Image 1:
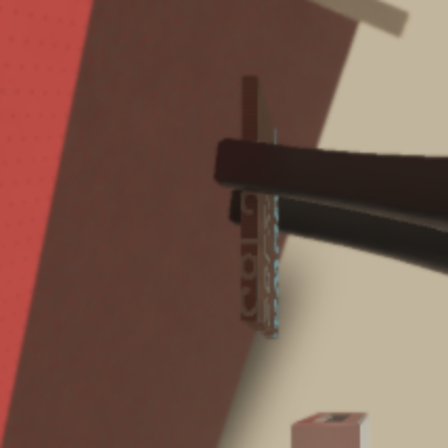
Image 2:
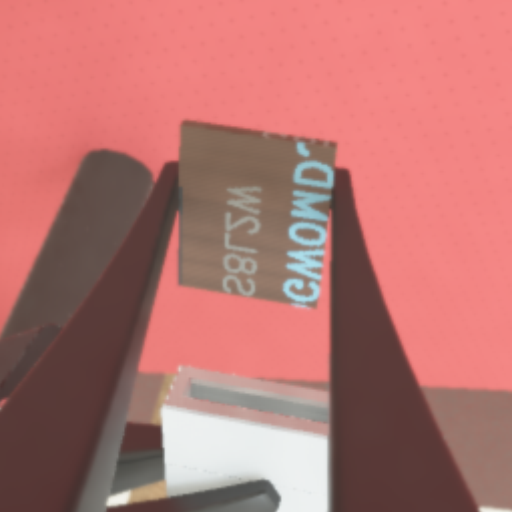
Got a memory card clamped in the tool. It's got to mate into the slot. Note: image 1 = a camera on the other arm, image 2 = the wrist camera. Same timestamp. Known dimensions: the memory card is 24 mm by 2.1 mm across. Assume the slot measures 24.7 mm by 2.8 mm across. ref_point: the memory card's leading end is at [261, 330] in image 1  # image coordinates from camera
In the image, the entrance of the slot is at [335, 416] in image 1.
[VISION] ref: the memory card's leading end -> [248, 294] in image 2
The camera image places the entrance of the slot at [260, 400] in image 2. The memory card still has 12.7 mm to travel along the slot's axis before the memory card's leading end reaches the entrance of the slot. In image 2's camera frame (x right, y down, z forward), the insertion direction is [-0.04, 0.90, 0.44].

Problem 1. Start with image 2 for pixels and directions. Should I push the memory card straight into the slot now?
Not yet. Tilt the memory card's tail end 2.5° to the left, pivoting on its leading end. Roll it 2.4° clockwise, as seen from its tail end. Shift the memory card 2.4 mm to the right and 11.1 mm nearer to the camera. Then push it straight in.
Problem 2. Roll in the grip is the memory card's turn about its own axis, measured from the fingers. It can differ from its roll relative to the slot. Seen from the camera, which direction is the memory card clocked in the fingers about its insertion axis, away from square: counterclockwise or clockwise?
clockwise
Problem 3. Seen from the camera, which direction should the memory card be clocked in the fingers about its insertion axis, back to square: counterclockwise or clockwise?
counterclockwise
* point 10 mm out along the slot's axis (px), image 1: [335, 350]
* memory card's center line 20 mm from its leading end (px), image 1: [261, 193]
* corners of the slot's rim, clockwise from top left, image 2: [191, 380], [336, 407], [333, 422], [186, 394]
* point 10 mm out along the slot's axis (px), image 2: [261, 356]
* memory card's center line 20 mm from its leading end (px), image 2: [254, 198]
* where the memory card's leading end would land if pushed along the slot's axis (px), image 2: [247, 348]
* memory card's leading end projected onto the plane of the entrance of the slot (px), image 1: [261, 418]
